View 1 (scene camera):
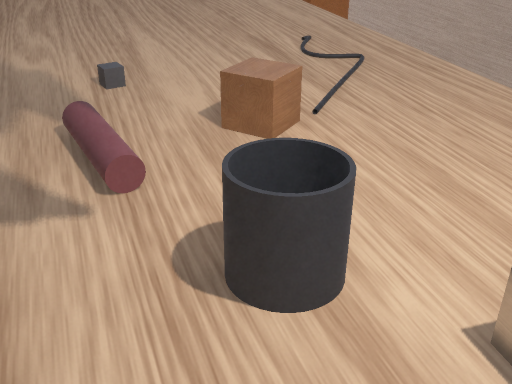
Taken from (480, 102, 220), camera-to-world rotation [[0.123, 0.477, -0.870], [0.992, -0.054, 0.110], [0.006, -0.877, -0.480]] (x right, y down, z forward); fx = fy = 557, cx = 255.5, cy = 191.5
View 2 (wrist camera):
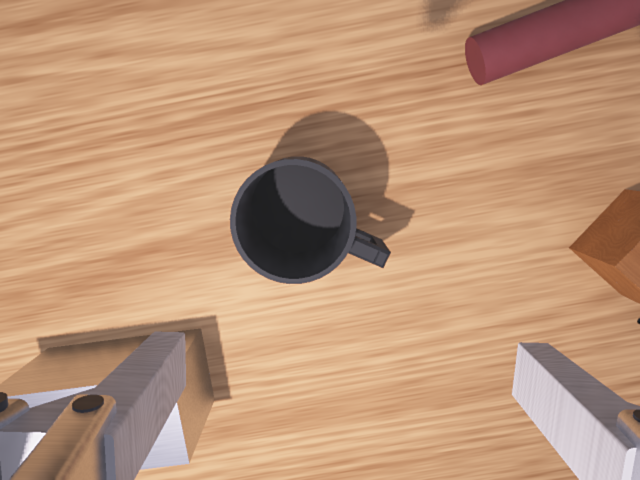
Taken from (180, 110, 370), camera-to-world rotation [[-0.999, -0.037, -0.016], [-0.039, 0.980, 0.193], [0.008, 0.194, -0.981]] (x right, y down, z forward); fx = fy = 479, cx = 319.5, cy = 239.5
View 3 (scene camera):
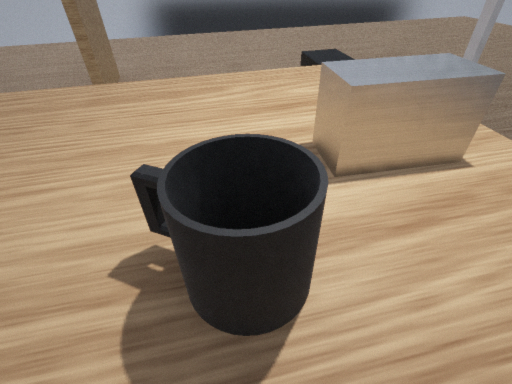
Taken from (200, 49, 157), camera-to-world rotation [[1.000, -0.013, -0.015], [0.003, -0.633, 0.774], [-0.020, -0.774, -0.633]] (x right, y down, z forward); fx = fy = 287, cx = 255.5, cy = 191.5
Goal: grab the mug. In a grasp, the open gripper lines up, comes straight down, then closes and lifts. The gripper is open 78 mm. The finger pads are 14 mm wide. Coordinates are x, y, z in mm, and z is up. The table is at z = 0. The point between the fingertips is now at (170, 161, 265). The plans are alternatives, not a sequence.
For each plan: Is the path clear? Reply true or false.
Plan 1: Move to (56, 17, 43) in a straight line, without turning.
true
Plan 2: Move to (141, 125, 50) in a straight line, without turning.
false
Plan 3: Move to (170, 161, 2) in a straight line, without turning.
false
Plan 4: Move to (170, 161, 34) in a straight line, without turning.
false
